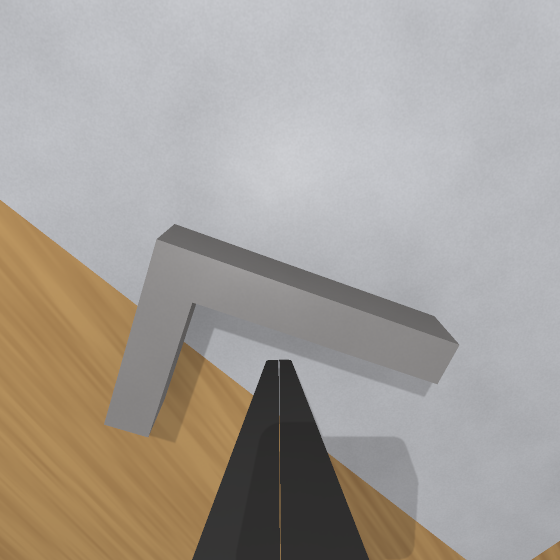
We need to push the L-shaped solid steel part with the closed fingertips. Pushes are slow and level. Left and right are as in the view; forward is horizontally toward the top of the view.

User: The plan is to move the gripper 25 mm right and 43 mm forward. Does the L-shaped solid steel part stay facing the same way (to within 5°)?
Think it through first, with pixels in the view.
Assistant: The push goes from (278, 368) to (364, 239).
In the view, it goes mostly up.
The center of mass is at (250, 319).
The push's line passes right of the center of mass.
Pushing up, right of the center of mass, turns it counterclockwise.
Answer: No

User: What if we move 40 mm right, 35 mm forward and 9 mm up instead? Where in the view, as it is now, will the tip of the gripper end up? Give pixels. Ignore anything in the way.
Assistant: (420, 277)

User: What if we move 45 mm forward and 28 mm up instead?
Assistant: (279, 261)
